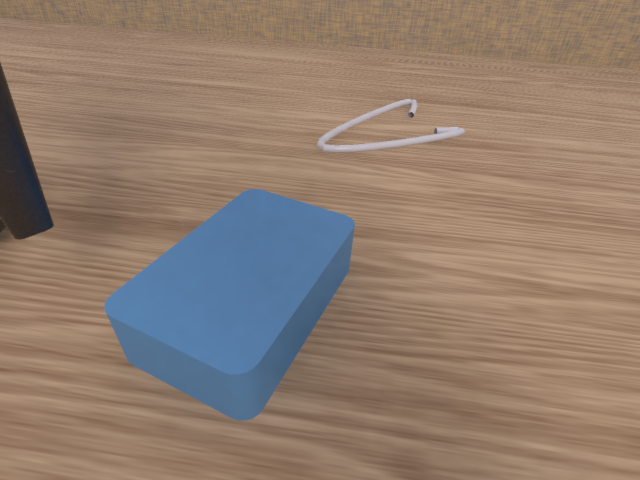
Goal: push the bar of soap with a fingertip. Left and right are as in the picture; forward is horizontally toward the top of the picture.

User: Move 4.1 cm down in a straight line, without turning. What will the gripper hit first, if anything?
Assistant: Nothing
